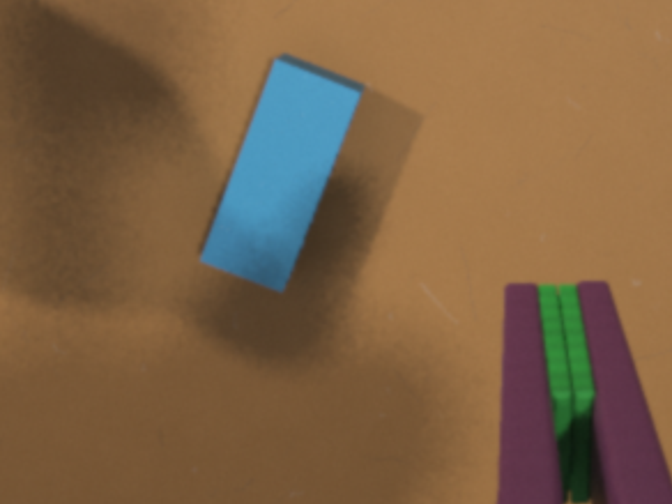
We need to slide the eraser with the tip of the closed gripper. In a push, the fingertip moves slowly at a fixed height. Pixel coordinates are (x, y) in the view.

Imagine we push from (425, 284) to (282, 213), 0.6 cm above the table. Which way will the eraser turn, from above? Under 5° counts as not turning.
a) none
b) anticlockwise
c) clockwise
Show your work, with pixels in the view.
In the view, it goes mostly left.
The center of mass is at (283, 172).
The push's line passes below the center of mass.
Pushing left, below the center of mass, turns it clockwise.
Answer: c
